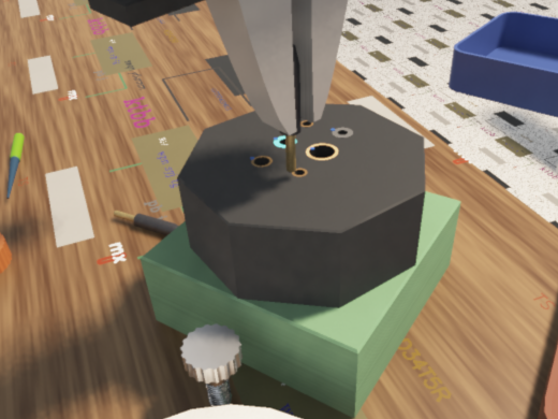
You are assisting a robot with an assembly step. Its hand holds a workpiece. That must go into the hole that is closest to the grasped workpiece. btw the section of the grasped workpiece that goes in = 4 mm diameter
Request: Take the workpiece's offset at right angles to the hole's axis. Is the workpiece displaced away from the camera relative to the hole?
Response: No
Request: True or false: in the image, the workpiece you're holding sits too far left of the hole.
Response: True
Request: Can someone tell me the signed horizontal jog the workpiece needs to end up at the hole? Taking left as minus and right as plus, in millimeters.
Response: +3.4 mm
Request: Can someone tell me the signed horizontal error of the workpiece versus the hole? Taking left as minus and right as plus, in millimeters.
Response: -3.4 mm
